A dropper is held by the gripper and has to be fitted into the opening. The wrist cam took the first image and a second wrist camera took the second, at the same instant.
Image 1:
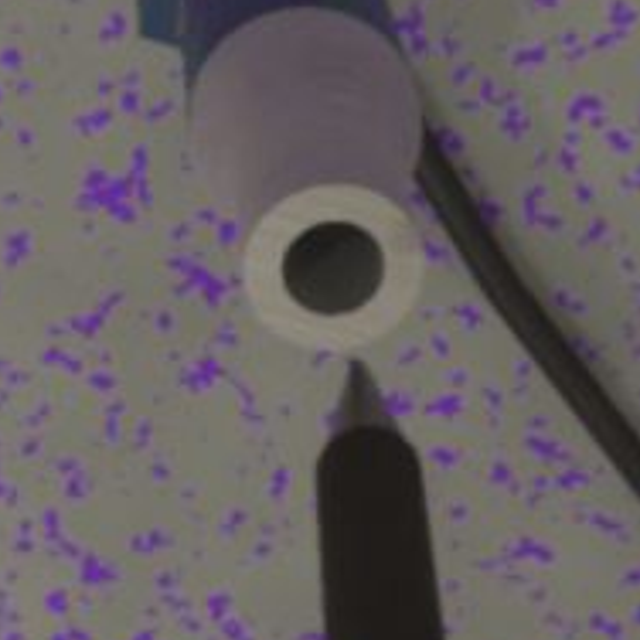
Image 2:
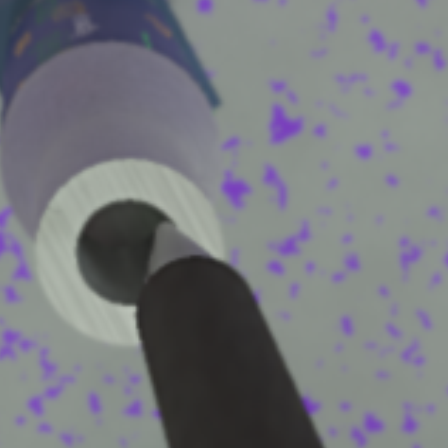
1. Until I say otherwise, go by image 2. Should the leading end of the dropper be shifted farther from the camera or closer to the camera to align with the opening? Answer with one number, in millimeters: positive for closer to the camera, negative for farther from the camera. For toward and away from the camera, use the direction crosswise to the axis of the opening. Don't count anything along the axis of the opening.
-4
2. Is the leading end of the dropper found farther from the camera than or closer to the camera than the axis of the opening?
Closer
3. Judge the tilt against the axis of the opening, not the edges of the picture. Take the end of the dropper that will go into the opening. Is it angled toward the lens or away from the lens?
Toward the lens
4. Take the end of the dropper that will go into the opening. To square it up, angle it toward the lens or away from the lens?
Away from the lens
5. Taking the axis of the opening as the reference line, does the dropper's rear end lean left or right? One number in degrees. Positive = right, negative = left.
1
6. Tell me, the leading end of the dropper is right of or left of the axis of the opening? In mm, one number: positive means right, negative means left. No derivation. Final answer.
3
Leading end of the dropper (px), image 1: [357, 367]
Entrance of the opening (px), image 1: [333, 268]
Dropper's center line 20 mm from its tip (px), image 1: [368, 474]
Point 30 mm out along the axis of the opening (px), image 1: [363, 419]
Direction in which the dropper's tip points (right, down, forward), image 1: [0.05, -0.45, 0.89]
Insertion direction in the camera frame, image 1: [0.00, -0.45, 0.89]
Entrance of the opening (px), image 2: [129, 252]
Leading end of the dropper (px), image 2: [166, 231]
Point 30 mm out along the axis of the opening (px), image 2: [152, 371]
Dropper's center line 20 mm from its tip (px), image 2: [196, 316]
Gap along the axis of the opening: 10 mm
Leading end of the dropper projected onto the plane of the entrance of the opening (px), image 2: [157, 199]
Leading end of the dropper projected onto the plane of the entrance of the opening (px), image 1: [347, 318]
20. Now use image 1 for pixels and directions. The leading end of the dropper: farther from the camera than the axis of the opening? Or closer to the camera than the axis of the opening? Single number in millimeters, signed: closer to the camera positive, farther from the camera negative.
-5
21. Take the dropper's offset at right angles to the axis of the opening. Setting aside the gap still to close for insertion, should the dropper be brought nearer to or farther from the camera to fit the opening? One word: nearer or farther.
nearer
